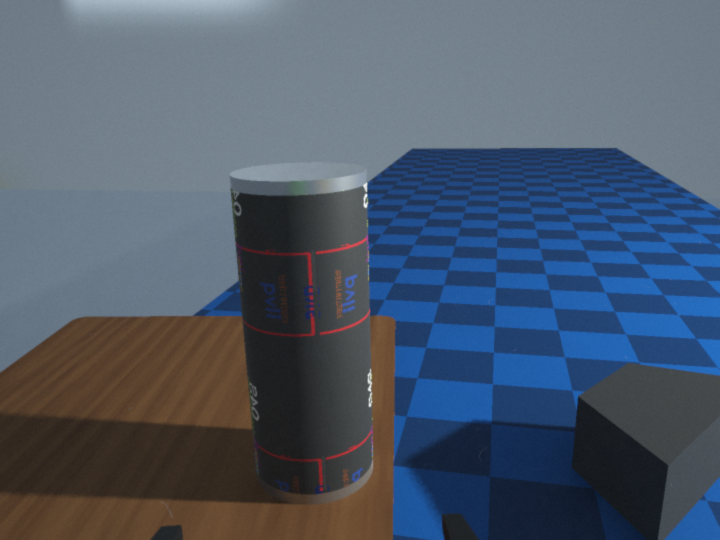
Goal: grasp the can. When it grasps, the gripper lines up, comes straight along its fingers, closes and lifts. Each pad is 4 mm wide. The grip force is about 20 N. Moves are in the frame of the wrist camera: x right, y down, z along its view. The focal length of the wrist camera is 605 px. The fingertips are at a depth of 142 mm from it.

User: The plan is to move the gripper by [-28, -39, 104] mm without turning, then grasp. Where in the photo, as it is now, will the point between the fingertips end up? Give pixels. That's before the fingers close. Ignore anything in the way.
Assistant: [262, 321]

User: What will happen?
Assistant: A finger hits the can on the way in.

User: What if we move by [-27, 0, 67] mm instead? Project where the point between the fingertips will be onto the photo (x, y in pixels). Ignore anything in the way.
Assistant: [250, 443]

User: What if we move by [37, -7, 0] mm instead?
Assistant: [469, 495]

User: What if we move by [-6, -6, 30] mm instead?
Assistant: [298, 457]

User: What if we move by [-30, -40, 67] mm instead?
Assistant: [240, 328]
